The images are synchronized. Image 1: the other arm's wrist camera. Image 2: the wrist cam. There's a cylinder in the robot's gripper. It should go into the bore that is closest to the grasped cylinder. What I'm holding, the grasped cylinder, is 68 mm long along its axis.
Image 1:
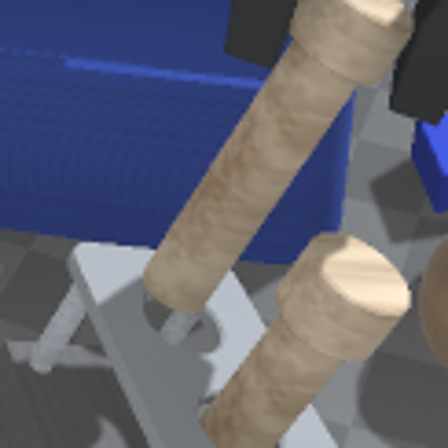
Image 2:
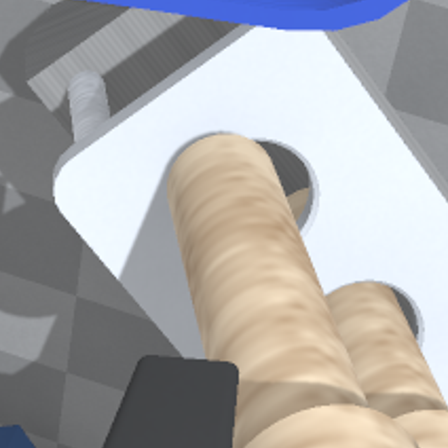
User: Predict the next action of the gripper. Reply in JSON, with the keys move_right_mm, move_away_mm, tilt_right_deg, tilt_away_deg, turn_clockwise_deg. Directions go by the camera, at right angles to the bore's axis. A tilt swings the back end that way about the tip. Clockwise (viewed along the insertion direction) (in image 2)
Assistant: {"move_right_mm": 2.7, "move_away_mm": 5.3, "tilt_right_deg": 0, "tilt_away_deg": 0, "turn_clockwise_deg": 0}
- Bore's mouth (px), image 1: [184, 319]
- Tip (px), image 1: [174, 287]
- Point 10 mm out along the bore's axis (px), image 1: [209, 282]
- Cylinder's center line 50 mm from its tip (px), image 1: [313, 80]
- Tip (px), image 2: [221, 184]
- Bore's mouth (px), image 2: [251, 203]
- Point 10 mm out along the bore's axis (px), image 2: [265, 245]
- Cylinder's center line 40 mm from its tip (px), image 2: [284, 383]
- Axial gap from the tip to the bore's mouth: 2.5 mm
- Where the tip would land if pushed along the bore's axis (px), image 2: [218, 174]
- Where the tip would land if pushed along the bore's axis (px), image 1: [168, 296]
